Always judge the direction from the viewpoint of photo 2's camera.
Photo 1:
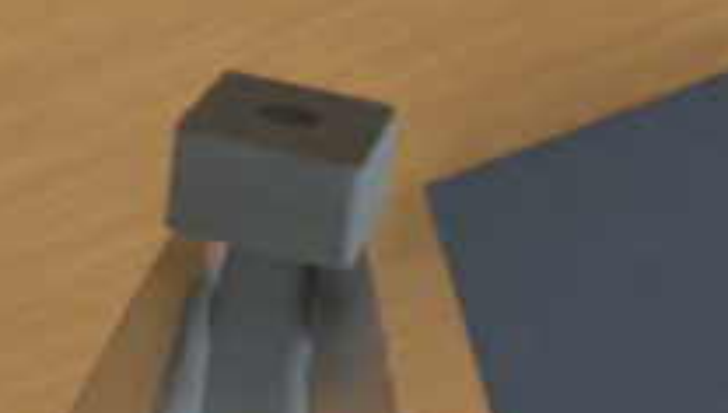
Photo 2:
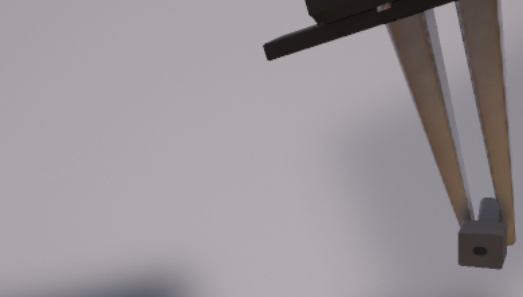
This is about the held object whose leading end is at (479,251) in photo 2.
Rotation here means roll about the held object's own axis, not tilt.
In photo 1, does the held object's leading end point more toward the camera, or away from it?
toward

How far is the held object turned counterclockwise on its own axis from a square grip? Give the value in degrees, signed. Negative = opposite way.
-12

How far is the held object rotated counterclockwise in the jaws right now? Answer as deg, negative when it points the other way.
-12
